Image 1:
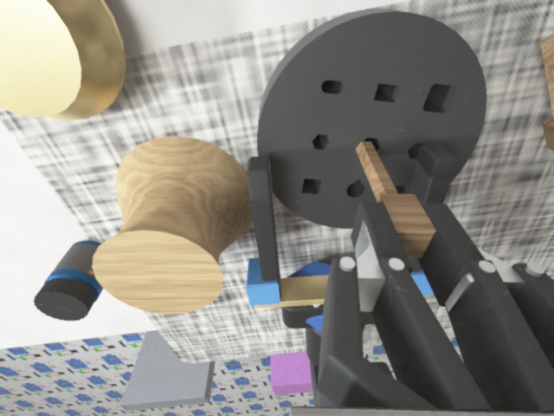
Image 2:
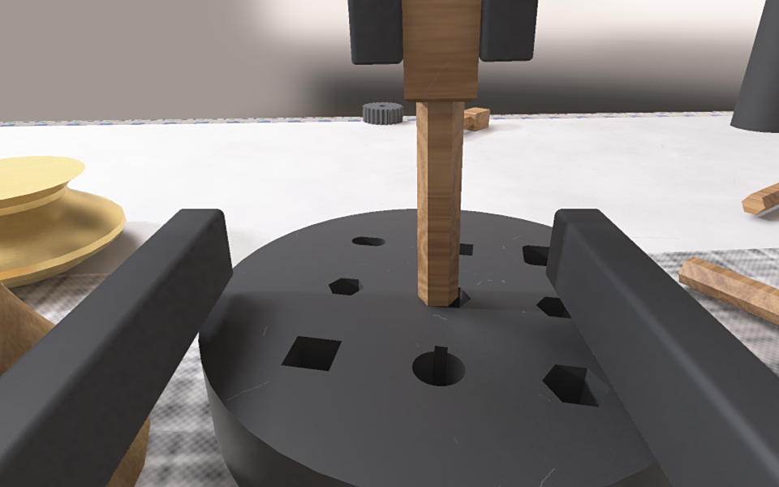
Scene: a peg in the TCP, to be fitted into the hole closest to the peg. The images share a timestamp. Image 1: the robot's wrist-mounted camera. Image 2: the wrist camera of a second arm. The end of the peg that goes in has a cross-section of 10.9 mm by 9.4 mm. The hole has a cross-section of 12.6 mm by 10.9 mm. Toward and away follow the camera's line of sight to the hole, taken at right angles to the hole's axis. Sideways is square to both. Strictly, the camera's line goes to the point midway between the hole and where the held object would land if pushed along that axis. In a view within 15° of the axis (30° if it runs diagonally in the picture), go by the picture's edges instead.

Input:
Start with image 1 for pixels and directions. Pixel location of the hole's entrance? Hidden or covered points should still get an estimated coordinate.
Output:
[369, 146]

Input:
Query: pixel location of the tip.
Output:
[364, 148]

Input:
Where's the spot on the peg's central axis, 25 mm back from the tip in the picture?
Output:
[375, 171]

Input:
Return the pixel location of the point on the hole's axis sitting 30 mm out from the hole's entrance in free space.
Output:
[386, 172]

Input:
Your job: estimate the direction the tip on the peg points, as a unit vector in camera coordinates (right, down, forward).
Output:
[0.01, -0.63, 0.78]

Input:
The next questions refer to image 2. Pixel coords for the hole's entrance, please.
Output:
[448, 296]

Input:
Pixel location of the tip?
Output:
[437, 296]

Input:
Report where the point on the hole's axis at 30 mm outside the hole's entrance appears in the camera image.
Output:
[455, 194]

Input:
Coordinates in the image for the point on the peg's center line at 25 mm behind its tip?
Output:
[438, 214]

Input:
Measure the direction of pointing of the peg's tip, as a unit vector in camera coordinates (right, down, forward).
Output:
[0.04, 0.89, 0.46]

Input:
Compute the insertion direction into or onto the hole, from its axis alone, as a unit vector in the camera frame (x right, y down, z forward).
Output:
[-0.01, 0.90, 0.43]

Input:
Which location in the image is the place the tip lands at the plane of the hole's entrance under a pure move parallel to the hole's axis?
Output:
[437, 298]

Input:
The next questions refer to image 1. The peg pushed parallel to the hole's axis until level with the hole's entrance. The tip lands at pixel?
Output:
[364, 148]

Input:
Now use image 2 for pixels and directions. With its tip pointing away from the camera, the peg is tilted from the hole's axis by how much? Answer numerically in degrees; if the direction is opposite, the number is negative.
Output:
2.2

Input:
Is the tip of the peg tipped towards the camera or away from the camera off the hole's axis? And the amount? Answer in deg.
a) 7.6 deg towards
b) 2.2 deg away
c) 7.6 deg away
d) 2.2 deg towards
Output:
b

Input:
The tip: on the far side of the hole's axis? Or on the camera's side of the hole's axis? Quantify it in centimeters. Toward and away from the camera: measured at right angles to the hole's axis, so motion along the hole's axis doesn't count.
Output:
0.13 cm to the camera's side

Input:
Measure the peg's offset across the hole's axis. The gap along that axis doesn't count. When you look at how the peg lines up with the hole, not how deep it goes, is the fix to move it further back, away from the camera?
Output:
Yes

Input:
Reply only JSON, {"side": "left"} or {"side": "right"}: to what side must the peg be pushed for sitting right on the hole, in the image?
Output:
{"side": "right"}

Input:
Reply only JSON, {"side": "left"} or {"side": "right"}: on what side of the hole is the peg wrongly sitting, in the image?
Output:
{"side": "left"}

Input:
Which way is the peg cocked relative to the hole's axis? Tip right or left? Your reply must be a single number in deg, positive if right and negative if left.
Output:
2.1

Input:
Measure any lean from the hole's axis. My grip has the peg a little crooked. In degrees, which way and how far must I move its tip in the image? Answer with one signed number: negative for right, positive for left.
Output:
2.1°

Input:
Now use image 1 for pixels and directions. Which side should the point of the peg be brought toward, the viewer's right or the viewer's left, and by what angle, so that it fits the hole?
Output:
The viewer's left, 3.0°

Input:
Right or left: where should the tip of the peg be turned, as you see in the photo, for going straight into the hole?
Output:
left
